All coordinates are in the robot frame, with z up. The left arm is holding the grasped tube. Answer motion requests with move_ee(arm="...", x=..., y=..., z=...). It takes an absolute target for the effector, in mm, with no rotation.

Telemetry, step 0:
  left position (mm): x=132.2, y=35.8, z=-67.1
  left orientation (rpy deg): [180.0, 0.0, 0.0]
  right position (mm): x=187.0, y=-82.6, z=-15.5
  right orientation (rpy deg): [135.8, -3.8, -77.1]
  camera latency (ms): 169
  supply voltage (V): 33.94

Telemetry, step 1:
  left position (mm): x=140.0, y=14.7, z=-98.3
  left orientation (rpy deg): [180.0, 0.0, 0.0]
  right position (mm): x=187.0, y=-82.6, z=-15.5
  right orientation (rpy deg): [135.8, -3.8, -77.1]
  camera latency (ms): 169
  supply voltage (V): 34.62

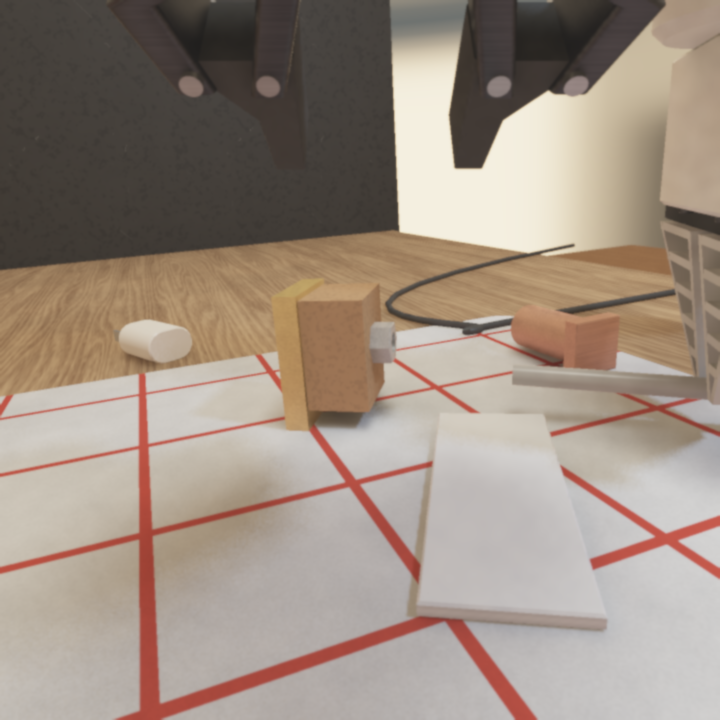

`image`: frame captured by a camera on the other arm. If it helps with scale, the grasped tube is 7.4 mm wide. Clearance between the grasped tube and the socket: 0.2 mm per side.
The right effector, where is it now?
x=187.0, y=-82.6, z=-15.5

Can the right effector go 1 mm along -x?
move_ee(arm="right", x=186.0, y=-82.6, z=-15.5)
